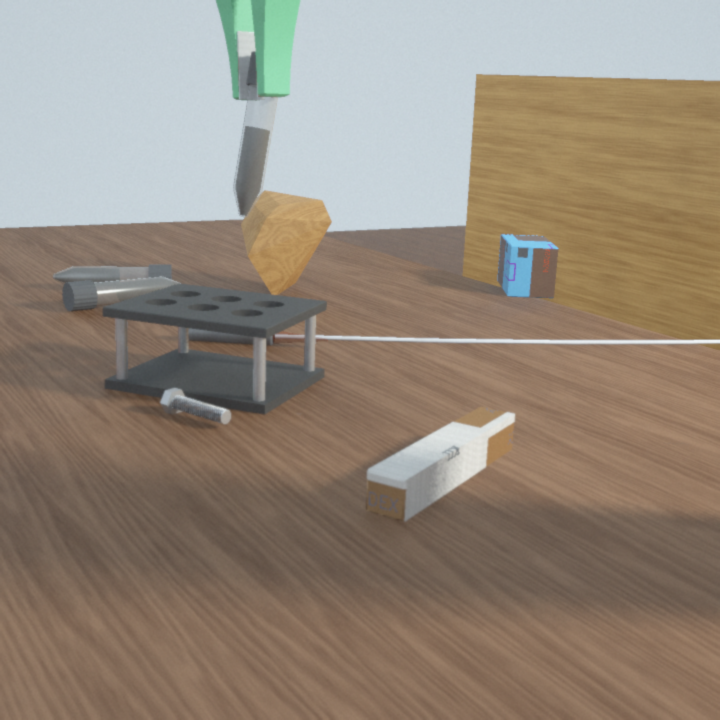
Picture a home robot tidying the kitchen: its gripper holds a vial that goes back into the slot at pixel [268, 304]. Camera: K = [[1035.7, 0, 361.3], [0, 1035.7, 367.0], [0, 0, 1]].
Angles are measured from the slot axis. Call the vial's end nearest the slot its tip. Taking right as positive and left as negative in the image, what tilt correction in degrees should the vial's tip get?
8.7°
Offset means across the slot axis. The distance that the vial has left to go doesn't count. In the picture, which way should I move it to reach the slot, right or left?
right
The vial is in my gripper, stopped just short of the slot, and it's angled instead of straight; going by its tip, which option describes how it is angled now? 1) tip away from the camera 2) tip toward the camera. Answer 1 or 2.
2
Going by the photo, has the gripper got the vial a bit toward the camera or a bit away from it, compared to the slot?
A bit away from the camera, 22.4 mm.
